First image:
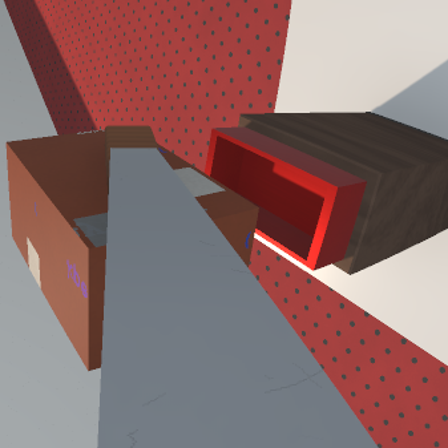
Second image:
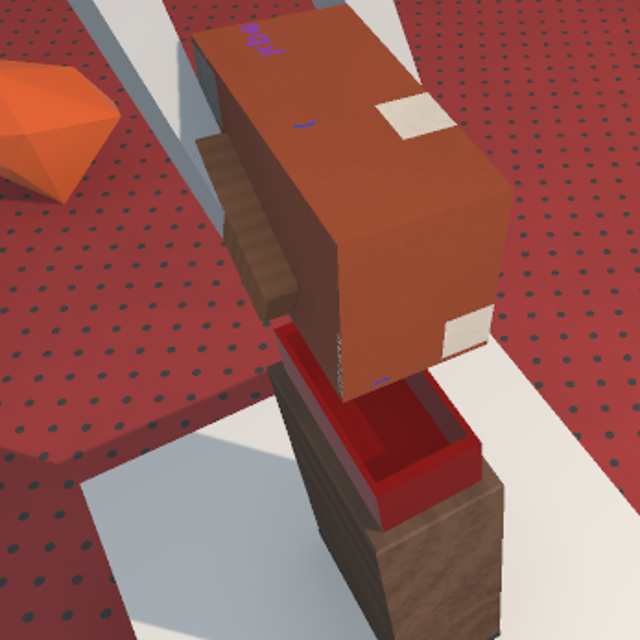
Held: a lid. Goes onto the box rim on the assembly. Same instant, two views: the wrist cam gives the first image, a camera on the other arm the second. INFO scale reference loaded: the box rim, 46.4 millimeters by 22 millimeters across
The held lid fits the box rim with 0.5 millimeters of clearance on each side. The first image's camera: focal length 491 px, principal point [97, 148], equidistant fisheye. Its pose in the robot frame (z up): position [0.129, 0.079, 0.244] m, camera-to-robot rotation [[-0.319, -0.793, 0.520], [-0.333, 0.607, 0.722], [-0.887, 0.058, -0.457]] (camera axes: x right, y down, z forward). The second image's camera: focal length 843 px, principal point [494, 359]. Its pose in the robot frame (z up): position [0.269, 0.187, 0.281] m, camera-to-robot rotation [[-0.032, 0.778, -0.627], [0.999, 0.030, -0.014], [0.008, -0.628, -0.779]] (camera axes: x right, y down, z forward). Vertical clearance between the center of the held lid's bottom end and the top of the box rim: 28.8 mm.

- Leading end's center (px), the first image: [179, 212]
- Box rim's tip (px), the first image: [259, 193]
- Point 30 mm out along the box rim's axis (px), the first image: [168, 207]
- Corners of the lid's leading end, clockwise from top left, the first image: [130, 126], [260, 207], [238, 320], [127, 214]
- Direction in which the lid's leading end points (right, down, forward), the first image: [0.92, -0.13, 0.38]
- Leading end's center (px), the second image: [346, 270]
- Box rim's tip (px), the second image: [372, 383]
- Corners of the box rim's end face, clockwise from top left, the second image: [273, 329], [368, 288], [482, 443], [376, 498]
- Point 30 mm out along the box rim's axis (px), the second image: [353, 275]
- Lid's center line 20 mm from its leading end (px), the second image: [344, 177]
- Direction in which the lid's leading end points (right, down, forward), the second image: [-0.12, 0.63, 0.77]
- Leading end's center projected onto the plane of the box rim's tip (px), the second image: [365, 373]
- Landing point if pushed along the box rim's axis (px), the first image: [267, 197]
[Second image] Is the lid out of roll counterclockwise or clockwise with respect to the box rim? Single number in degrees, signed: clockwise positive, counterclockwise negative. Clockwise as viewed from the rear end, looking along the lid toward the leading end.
0
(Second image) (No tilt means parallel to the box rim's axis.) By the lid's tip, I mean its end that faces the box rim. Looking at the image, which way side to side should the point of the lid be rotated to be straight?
Right
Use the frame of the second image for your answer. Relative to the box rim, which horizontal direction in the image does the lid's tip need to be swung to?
Right
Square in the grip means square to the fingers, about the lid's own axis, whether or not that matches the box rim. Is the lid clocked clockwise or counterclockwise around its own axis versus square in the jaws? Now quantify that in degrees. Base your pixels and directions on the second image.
0°
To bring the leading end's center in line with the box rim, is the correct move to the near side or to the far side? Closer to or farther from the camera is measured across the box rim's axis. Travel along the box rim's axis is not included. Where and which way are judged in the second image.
Near side
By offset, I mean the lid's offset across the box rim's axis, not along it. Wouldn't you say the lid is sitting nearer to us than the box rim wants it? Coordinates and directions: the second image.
No
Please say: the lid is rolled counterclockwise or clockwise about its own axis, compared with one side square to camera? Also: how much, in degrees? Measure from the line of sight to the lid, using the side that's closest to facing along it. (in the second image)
Counterclockwise, 25°
